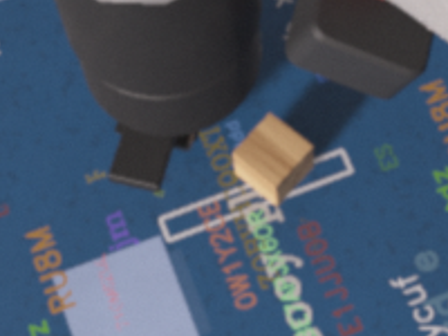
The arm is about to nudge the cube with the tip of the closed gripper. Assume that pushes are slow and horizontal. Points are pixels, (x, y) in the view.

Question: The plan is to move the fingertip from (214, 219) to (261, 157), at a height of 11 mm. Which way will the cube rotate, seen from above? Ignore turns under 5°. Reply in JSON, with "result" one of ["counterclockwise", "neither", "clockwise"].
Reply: {"result": "clockwise"}
